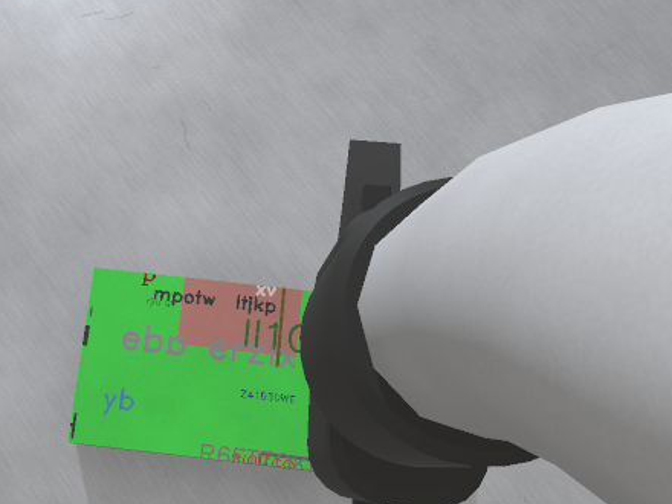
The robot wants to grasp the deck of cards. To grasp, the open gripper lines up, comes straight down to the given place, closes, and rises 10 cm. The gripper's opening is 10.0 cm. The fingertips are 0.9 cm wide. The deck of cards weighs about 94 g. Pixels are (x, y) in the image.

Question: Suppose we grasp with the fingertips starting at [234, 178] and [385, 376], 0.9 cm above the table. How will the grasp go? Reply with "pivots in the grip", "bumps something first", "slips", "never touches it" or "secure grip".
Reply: slips
